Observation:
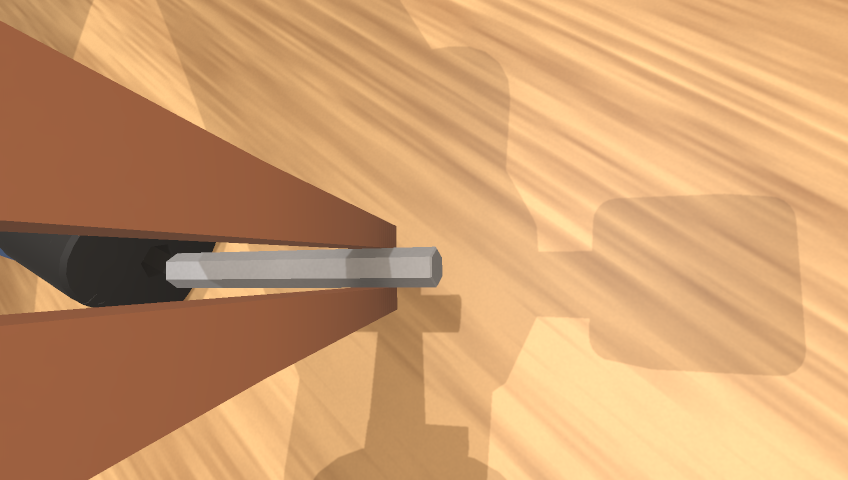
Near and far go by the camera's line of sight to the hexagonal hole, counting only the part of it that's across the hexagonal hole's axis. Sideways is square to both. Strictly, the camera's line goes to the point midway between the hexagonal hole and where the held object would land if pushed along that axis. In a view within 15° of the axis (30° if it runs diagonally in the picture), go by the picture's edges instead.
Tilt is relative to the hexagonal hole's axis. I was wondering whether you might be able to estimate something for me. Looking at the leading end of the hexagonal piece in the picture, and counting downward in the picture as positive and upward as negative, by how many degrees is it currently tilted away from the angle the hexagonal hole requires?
+22.6°

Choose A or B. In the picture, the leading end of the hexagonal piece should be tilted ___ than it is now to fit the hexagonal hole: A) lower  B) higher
B

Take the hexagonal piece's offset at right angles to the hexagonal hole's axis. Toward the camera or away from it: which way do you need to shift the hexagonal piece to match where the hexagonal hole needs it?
Away

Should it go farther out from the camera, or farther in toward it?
Farther out from the camera, 1 mm.

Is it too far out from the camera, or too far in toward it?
Too far in toward the camera, 1 mm.

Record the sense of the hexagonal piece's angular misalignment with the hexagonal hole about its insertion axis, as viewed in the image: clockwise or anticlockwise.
anticlockwise
